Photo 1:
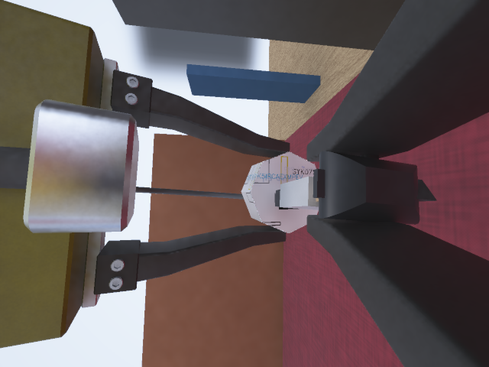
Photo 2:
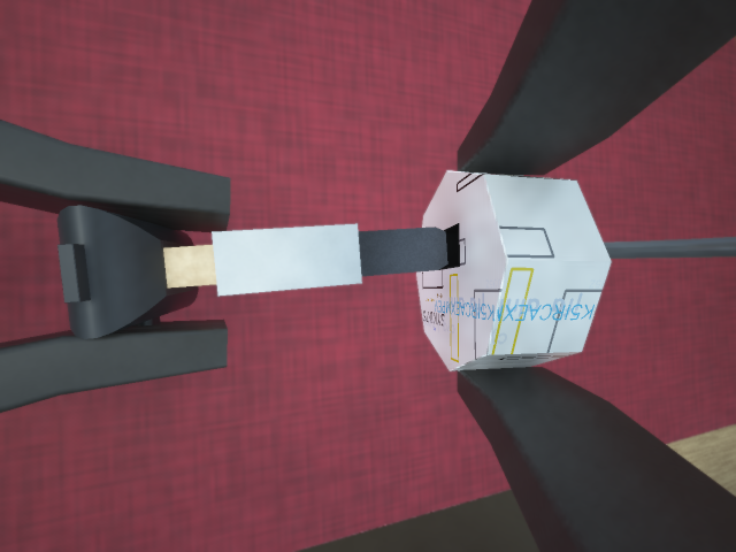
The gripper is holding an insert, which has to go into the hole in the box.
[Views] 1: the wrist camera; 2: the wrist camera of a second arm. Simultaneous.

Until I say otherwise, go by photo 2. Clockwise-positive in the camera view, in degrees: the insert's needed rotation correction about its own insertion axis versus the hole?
-4.7°
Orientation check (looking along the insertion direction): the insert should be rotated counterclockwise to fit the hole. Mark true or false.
True
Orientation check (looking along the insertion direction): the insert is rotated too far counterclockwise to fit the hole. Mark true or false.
False
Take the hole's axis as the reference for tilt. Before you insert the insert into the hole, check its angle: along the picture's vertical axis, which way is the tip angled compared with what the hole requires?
Up
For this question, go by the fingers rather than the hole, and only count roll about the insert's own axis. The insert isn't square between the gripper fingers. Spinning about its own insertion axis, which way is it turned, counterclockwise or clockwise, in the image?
clockwise
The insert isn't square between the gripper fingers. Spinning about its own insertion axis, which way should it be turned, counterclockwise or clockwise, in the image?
counterclockwise
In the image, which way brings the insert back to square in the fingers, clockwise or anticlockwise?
anticlockwise
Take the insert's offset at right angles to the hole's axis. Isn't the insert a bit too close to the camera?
Yes
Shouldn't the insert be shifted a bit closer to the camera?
No
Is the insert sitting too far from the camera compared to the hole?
No
